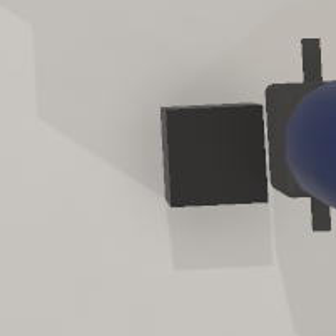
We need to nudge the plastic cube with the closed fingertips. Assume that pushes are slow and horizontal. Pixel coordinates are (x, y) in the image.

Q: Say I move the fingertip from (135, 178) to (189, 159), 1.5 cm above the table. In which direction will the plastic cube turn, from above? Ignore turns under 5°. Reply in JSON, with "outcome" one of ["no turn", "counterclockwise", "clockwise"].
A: {"outcome": "no turn"}
